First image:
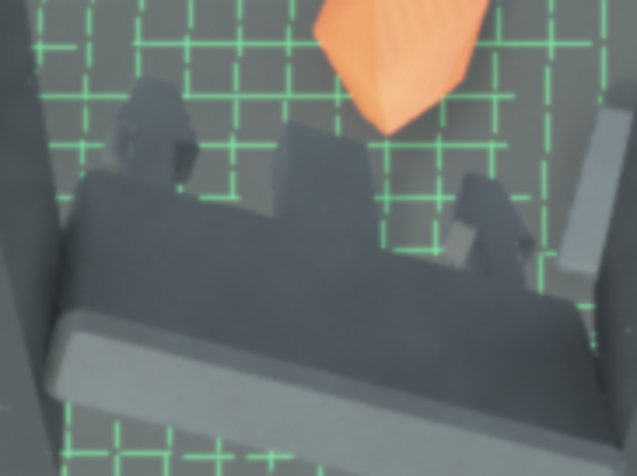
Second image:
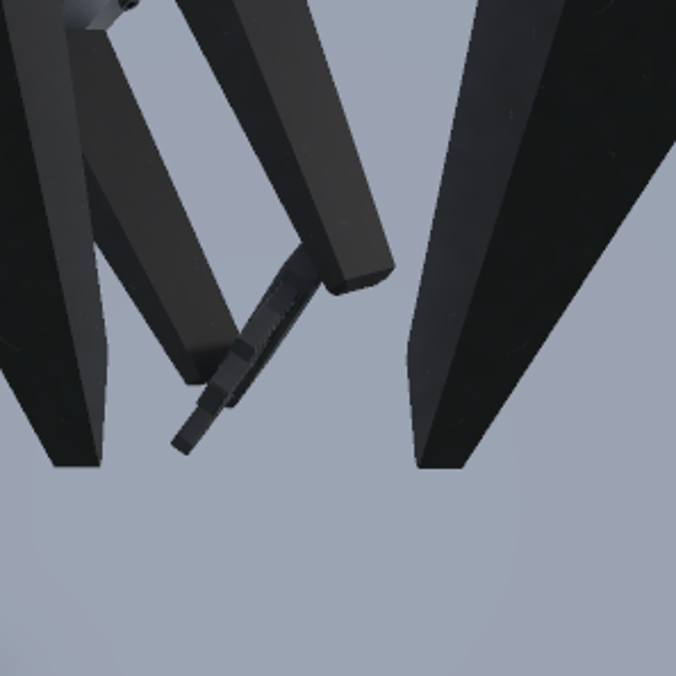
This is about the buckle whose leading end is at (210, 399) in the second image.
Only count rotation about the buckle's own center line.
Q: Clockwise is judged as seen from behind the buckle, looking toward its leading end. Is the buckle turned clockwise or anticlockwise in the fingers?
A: Clockwise

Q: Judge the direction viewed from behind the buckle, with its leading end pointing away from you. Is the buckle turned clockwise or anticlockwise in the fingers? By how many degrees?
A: 18° clockwise

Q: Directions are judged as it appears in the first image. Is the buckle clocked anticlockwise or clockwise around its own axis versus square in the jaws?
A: Clockwise

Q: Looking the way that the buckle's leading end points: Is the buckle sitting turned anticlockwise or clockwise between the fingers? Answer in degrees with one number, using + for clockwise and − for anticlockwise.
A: +18
